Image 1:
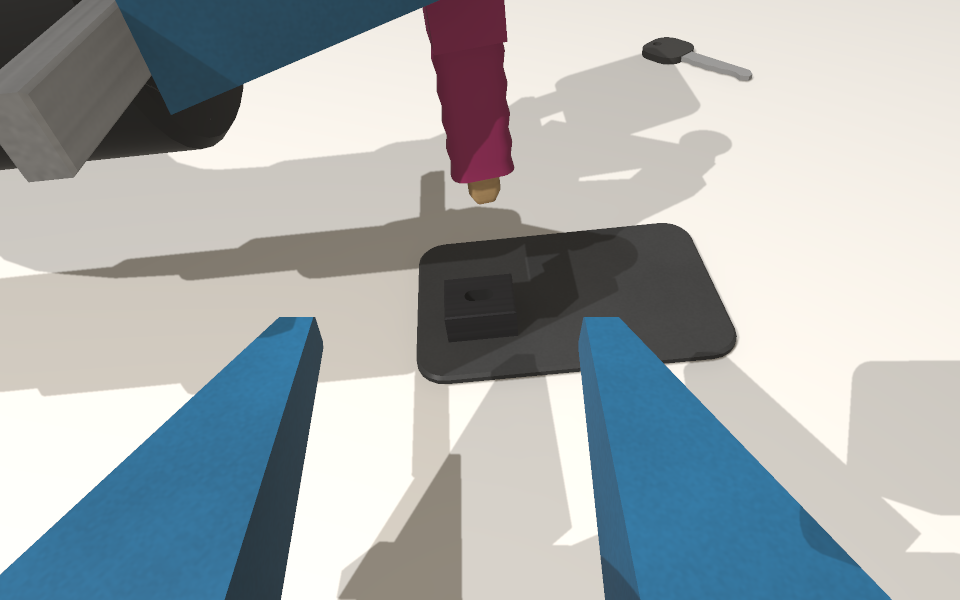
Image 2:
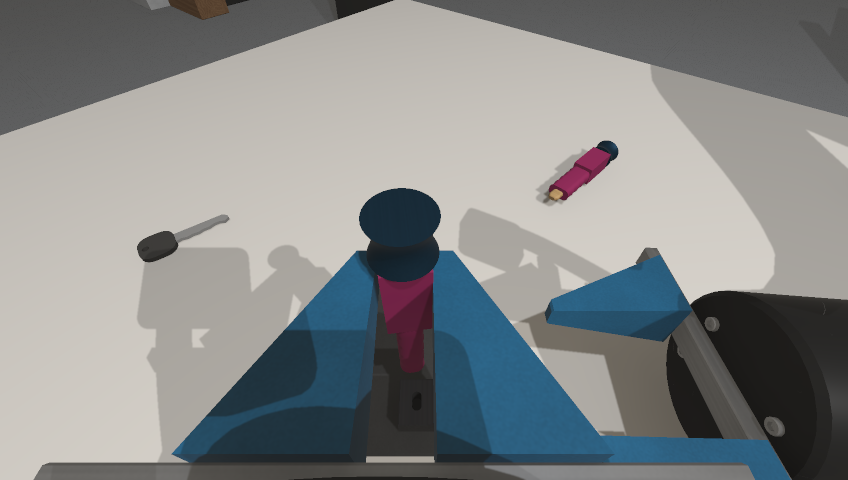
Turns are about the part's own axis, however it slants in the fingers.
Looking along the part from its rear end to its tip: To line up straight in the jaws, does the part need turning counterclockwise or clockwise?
Clockwise
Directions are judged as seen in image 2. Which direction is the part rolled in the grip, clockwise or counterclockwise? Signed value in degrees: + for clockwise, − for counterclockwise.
-8
